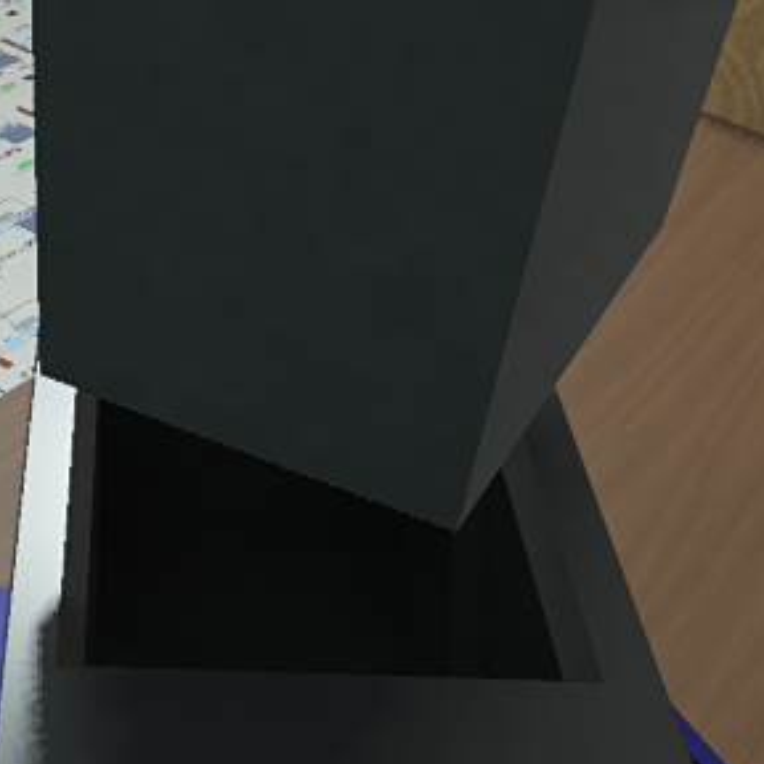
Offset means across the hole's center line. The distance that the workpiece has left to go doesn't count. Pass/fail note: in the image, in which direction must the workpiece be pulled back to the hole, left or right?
Left

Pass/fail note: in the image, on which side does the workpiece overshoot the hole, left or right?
Right

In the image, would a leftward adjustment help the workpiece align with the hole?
Yes

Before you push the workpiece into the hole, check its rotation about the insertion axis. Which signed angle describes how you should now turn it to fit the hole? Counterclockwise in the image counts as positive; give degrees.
+30.3°

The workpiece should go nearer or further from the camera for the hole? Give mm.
Nearer, 5.3 mm.
